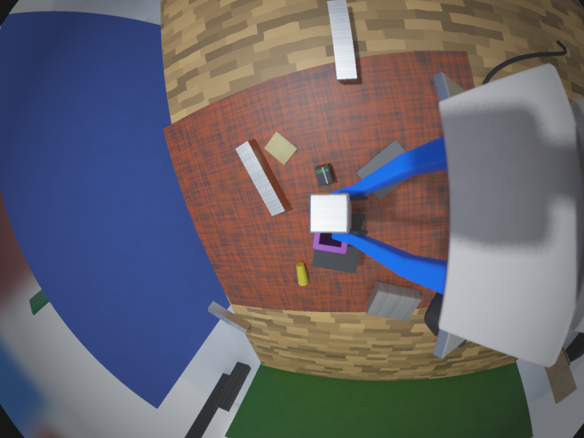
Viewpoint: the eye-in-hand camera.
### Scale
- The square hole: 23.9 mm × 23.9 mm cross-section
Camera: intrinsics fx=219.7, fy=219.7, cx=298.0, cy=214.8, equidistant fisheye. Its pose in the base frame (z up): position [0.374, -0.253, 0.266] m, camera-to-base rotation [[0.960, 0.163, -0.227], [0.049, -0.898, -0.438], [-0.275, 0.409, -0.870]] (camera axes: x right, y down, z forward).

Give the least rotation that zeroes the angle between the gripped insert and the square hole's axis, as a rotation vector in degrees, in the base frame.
[1, 1, 0]
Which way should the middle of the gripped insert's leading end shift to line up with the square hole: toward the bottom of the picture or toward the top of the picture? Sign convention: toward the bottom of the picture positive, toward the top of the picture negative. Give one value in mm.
19
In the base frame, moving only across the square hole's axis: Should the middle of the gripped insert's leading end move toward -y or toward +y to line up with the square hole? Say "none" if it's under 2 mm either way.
-y
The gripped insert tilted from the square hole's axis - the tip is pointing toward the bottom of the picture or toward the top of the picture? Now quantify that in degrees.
0.6 degrees down
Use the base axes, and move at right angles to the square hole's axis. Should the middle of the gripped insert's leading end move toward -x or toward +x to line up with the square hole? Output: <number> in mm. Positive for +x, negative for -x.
-7
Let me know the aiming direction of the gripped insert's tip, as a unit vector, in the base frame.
[0.02, -0.43, -0.90]
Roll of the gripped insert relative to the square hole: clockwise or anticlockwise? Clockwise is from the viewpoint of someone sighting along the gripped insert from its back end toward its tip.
Anticlockwise
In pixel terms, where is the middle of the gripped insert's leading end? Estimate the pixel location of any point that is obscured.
(340, 216)
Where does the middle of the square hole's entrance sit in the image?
(331, 234)
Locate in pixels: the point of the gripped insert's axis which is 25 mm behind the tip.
(338, 215)
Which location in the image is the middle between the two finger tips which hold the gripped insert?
(337, 215)
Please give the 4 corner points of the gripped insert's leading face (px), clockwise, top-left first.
(331, 206), (350, 206), (350, 225), (331, 225)
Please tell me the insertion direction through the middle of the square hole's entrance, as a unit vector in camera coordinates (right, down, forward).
[0.24, 0.01, 0.97]
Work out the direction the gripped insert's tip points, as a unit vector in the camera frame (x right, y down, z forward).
[0.25, 0.02, 0.97]
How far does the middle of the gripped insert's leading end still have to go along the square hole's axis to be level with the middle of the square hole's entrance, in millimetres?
Hard to tell from nearly end-on: probably 0 to 18 mm. A side view would help.
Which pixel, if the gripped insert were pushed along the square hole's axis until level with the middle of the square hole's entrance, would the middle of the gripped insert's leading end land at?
(341, 216)
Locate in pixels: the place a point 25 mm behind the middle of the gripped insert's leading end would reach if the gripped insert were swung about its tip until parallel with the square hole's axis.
(339, 216)
